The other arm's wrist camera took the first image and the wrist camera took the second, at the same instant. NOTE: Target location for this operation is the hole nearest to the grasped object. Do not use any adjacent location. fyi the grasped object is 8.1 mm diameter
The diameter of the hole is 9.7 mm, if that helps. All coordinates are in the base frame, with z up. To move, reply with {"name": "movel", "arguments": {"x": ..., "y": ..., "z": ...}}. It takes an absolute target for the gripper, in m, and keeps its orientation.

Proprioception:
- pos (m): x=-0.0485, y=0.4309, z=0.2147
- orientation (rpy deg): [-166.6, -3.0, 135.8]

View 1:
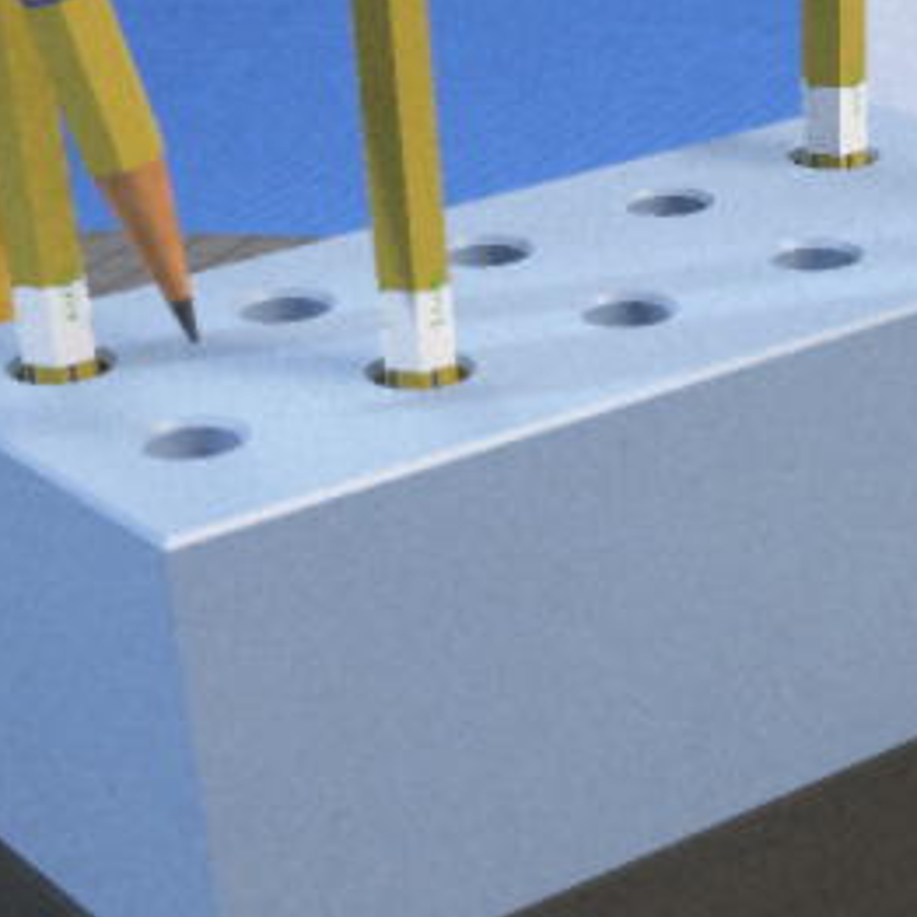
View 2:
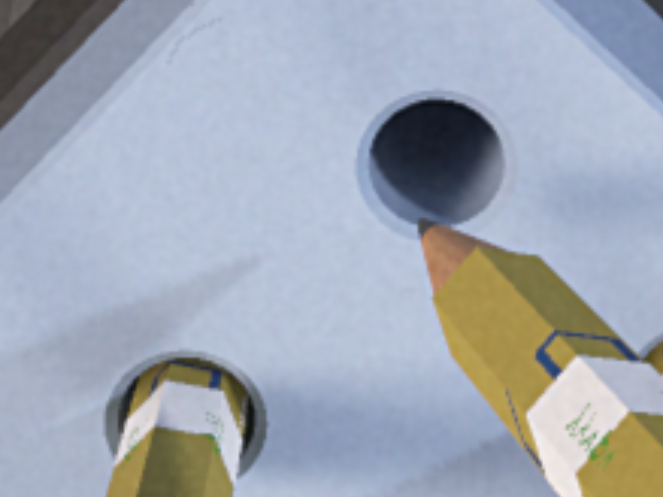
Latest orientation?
[-166.6, -3.0, 135.8]
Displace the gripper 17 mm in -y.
{"name": "movel", "arguments": {"x": -0.0485, "y": 0.4139, "z": 0.2147}}
